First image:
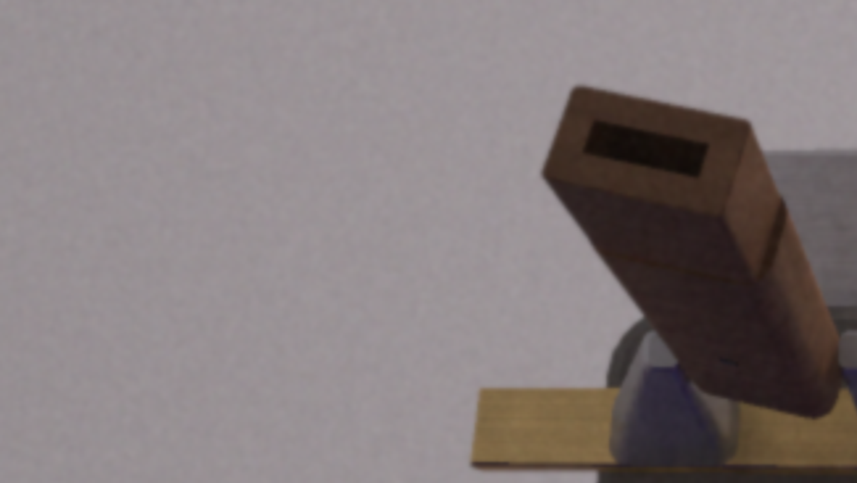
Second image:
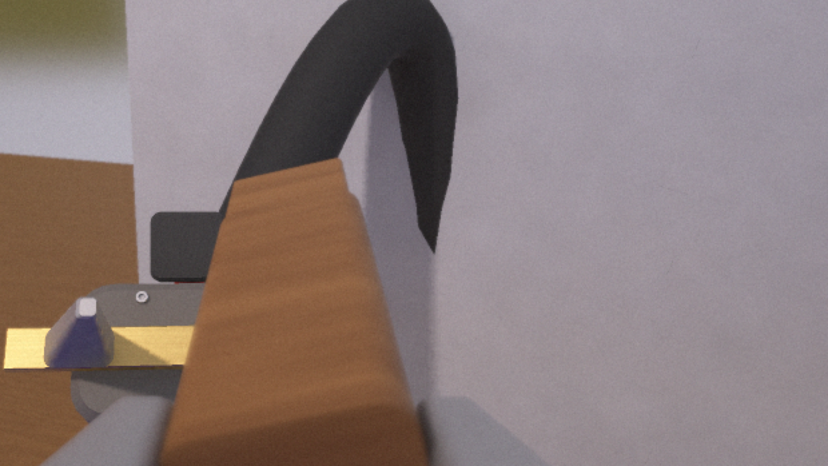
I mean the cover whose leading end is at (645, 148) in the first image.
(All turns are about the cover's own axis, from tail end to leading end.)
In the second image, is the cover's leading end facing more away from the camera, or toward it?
away
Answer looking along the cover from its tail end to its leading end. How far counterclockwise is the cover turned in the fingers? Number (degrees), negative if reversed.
13.1
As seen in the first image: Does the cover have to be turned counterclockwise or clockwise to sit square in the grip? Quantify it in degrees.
counterclockwise, 13.1°
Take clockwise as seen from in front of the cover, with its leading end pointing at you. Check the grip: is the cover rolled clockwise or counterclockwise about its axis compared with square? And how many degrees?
clockwise, 13.1°
